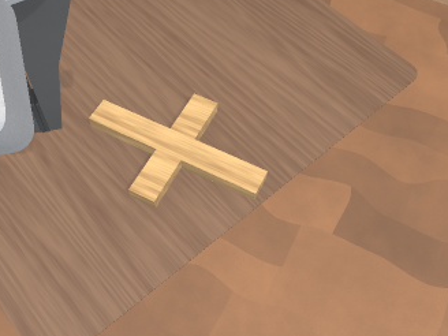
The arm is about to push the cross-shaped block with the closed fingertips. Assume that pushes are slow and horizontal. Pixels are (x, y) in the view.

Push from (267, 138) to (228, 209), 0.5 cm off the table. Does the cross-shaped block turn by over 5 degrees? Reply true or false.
true
